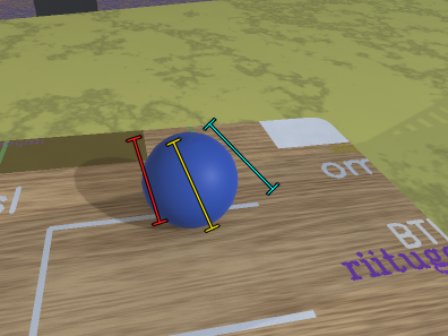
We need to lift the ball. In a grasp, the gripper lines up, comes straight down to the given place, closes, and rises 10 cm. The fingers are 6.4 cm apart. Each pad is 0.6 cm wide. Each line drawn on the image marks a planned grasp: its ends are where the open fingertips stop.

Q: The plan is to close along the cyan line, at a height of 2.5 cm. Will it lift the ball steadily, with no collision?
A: No.
